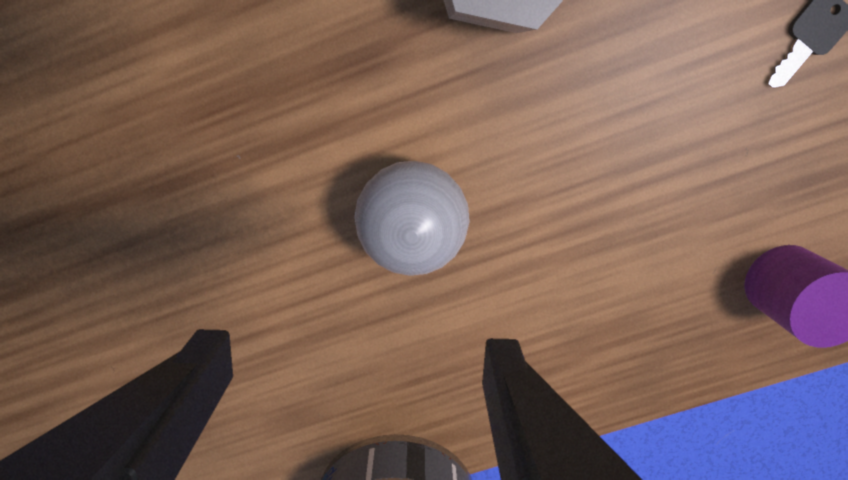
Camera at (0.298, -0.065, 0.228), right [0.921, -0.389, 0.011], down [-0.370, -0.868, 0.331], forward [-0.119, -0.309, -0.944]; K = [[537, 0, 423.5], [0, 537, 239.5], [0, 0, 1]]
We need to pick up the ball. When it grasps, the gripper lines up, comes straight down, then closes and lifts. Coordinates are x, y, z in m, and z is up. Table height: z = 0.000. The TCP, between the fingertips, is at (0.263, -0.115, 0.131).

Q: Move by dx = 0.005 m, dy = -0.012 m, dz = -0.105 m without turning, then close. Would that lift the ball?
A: Yes
